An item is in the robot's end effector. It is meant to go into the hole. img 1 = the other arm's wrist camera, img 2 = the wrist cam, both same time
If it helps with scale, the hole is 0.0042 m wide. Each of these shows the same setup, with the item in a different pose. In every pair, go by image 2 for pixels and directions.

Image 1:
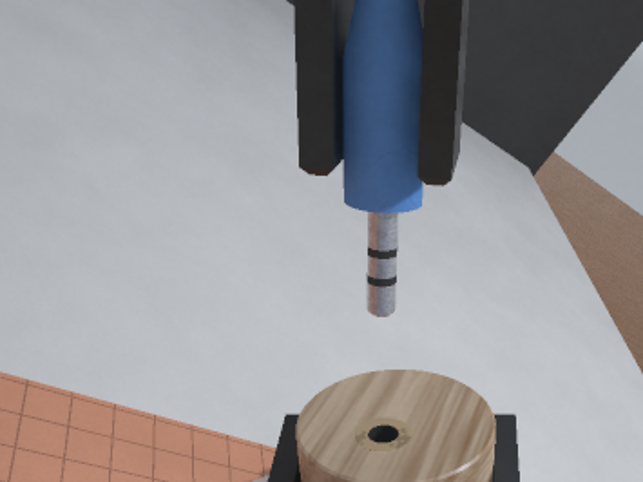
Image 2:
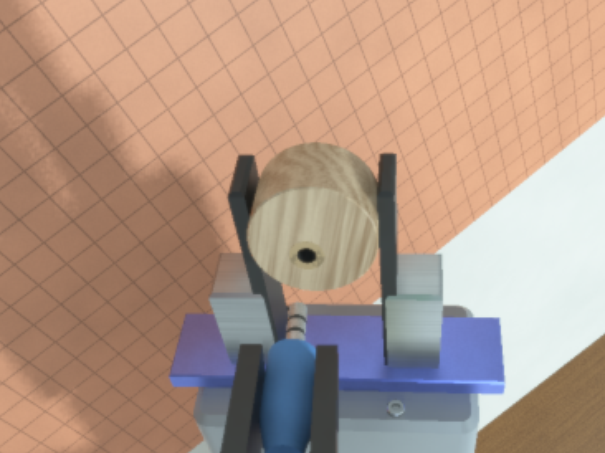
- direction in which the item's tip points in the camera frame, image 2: [0.01, -0.64, 0.77]

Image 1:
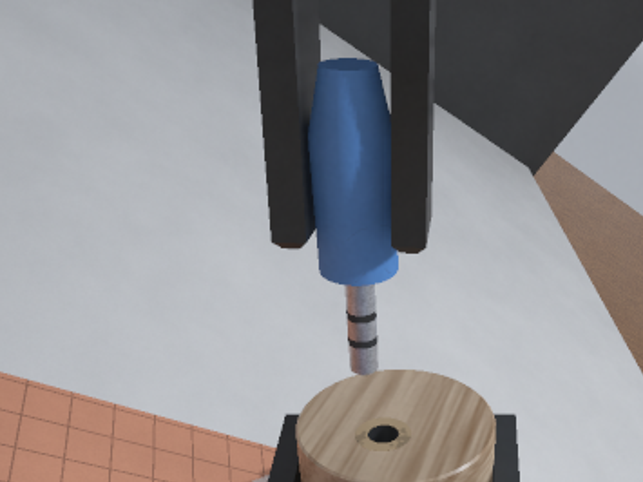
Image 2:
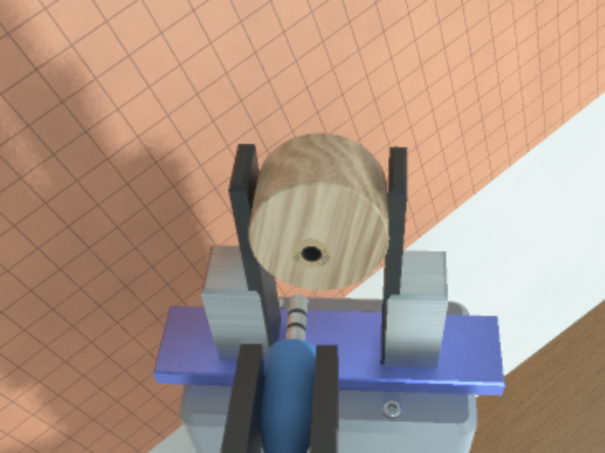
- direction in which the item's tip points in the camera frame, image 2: [0.02, -0.73, 0.69]
